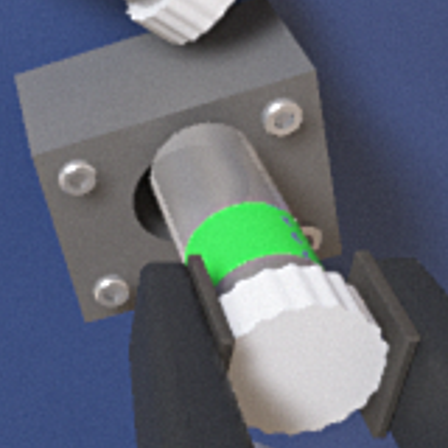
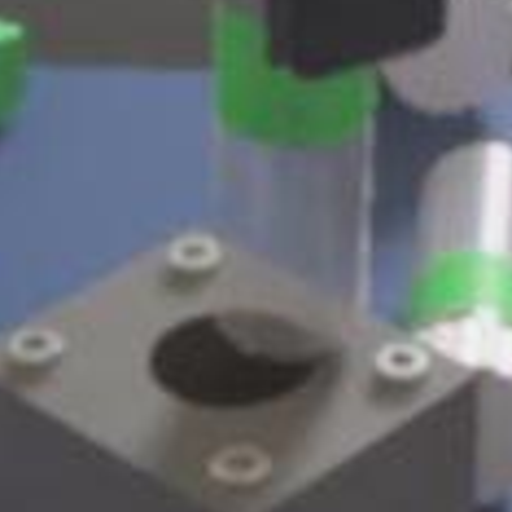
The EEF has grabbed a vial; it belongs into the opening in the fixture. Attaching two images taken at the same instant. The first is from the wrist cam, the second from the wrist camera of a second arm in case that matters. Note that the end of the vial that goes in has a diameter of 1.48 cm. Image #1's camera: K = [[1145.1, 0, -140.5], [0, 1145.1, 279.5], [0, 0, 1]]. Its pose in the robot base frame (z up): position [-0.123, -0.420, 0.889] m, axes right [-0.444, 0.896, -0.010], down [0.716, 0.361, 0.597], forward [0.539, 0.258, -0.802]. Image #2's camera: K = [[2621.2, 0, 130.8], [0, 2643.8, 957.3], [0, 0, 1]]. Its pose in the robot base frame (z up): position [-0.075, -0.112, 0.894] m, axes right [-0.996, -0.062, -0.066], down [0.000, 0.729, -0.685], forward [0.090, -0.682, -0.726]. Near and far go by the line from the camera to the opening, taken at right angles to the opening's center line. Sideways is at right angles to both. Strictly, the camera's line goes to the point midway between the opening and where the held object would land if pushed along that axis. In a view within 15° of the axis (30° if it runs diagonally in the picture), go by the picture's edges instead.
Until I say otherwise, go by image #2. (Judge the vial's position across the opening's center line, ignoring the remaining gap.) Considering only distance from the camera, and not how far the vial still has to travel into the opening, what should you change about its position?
Move it closer to the camera
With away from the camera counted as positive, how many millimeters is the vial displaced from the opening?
2.6 mm
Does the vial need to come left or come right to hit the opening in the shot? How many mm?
Left, 5.8 mm
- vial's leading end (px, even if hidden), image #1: (200, 165)
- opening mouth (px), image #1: (190, 195)
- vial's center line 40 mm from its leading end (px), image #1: (282, 331)
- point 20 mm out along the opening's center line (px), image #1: (223, 274)
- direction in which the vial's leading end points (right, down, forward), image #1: [0.01, -0.56, 0.83]
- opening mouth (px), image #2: (232, 358)
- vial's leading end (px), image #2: (289, 323)
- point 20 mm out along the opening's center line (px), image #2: (224, 177)
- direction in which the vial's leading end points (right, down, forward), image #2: [0.03, 0.70, 0.72]
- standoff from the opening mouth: 2.0 mm
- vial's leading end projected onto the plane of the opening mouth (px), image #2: (290, 340)
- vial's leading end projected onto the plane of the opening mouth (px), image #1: (197, 158)
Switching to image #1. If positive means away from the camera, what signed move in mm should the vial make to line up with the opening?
+5.7 mm
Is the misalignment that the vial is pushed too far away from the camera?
No
